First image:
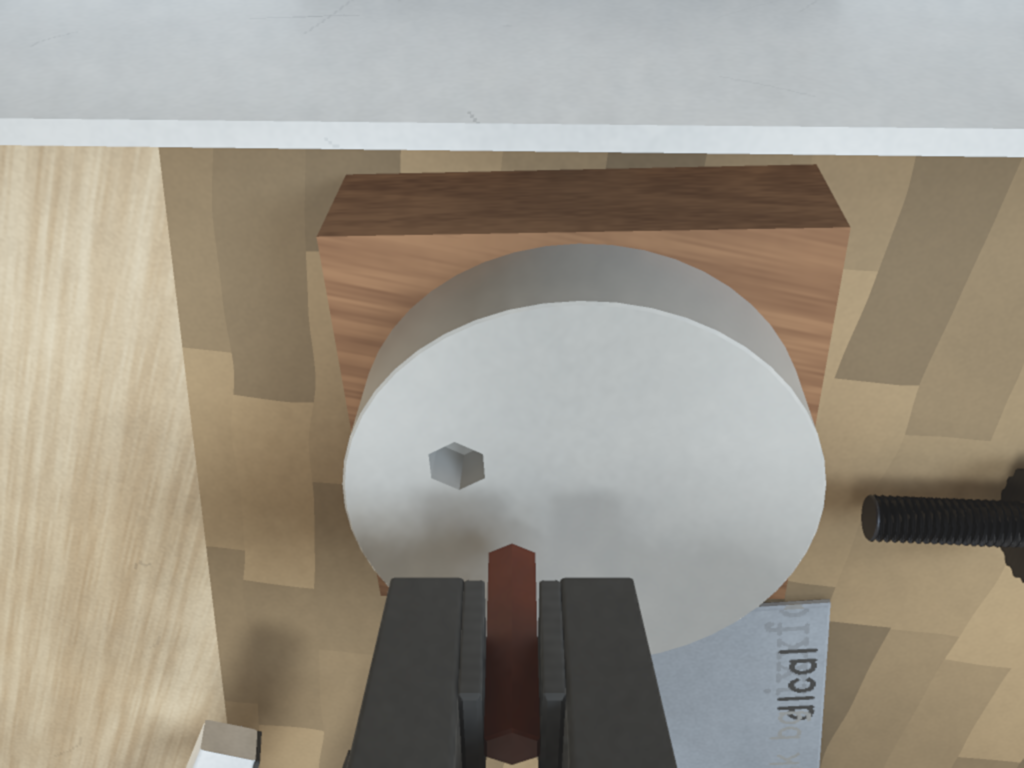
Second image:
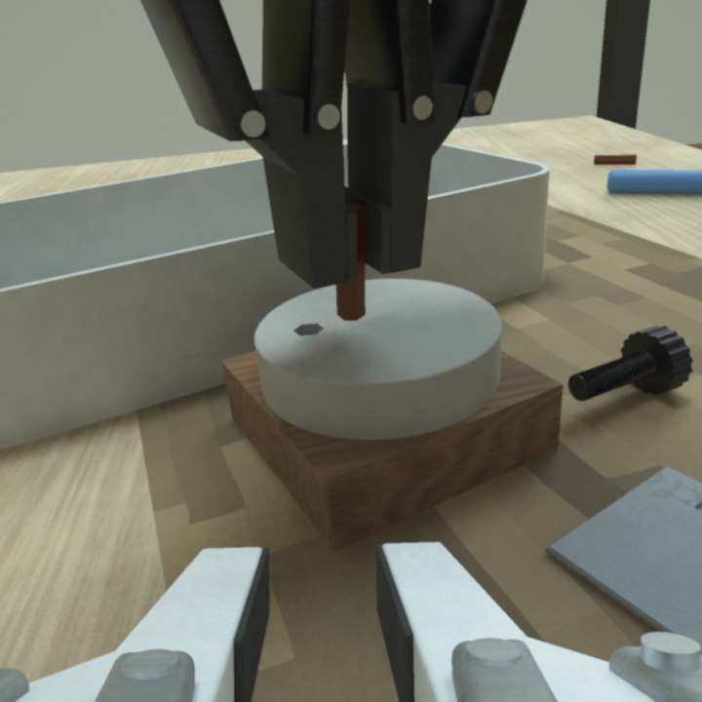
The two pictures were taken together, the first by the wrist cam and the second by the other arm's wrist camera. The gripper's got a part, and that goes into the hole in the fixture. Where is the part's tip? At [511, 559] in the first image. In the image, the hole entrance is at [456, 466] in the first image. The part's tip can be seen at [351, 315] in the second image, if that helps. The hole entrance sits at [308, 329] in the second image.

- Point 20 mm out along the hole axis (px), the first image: [440, 582]
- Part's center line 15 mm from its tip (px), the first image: [511, 655]
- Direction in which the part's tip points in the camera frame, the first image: [0.00, -0.61, 0.79]
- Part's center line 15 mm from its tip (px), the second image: [350, 257]
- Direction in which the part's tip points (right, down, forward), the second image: [0.02, 0.89, 0.47]
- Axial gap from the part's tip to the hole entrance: 5.8 mm
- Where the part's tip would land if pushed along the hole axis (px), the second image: [352, 337]
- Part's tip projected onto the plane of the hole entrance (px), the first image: [514, 529]
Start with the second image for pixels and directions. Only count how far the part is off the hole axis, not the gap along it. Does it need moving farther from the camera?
Yes.
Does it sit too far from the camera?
No.
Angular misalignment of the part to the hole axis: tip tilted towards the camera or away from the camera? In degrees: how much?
1 deg away
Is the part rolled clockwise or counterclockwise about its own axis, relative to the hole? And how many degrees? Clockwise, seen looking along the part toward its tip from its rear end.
3 deg clockwise
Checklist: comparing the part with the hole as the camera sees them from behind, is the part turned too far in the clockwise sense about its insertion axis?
Yes
